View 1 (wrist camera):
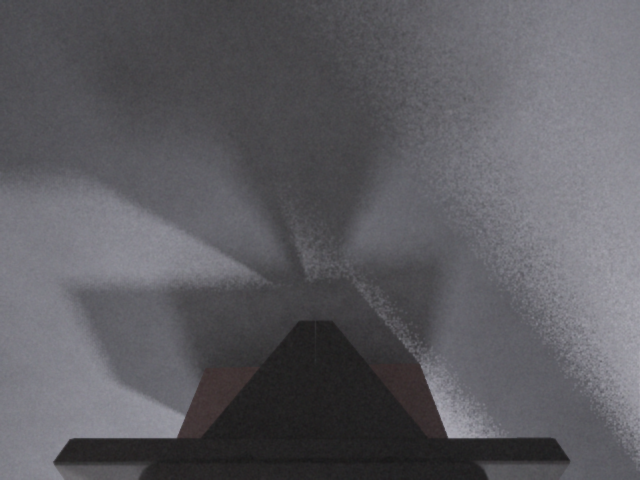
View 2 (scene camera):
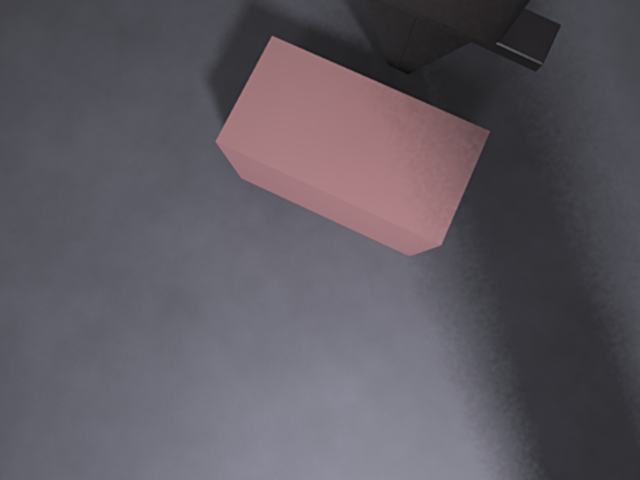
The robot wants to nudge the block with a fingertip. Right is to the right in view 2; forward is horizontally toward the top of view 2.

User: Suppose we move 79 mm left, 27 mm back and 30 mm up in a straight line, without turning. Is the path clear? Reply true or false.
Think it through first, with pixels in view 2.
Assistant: Path of the gripper's tip: [399, 66] to [262, 78]
Height above the table: 15 mm to 45 mm
After 58 mm, a finger hits the block at [343, 67].
Answer: false
